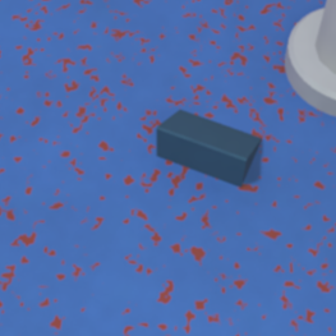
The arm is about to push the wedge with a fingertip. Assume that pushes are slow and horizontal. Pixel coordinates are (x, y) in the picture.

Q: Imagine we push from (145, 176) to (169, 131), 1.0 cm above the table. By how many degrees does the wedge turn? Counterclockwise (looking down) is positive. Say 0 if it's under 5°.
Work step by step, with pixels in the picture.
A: In the picture, it goes mostly up.
The center of mass is at (207, 145).
The push's line passes left of the center of mass.
Pushing up, left of the center of mass, turns it clockwise.
Answer: -36
